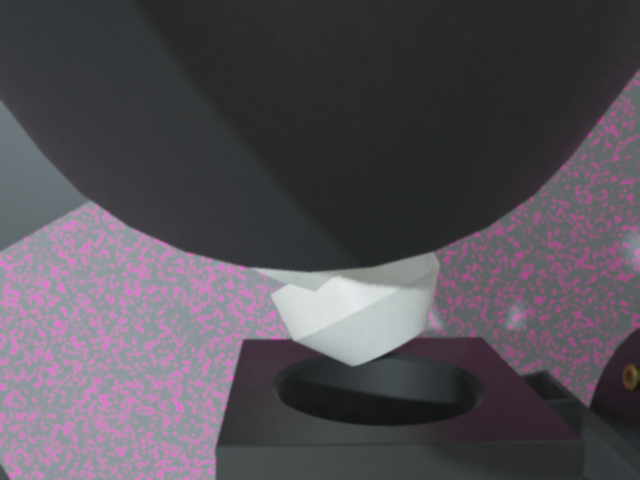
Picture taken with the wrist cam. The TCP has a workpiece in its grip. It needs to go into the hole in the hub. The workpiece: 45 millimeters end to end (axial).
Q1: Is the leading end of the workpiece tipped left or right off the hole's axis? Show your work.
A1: Leading end at (388, 345)
10 mm back along its center line: (361, 293)
If it were straight, that would be at (389, 287)
The difference has a component of 28.2 px left
At about 5.89 px/mm, that's 28.2 / 5.89 = 4.8 mm
Its back end leans asin(4.8 / 10) = 29° that way, so its leading end points right
=> right
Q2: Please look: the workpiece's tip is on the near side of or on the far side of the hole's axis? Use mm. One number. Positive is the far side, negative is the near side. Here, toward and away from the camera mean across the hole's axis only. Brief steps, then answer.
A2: Leading end at (388, 345), hole at (376, 383)
Gap along the axis ≈ 4.1 mm
Pushed straight in, it lands at (388, 368)
Its miss has a component of 15.2 px to the far side
Scale that way ≈ 2.0 px/mm
Offset = 15.2 / 2.0 = 7.6 mm
=> 7.6
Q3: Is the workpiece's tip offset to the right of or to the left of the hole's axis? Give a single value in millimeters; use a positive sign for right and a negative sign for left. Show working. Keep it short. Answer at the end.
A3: Leading end at (388, 345), hole at (376, 383)
Gap along the axis ≈ 4.1 mm
Pushed straight in, it lands at (388, 368)
Its miss has a component of 11.4 px right
Scale that way ≈ 6.04 px/mm
Offset = 11.4 / 6.04 = 1.9 mm
=> 1.9
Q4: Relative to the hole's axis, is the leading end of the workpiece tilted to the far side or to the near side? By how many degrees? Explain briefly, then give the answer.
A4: If it were straight, the workpiece would be seen about 73° from end-on
It's seen about 83° from end-on
Its back end leans 83 - 73 = 10° to the far side, so its leading end points to the near side
=> near side, 10°
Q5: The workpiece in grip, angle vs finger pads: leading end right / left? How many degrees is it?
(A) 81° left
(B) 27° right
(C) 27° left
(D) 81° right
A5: B
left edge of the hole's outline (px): (278, 379)
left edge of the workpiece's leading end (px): (350, 364)
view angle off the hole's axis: 70°
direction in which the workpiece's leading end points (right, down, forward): [0.46, 0.88, -0.07]
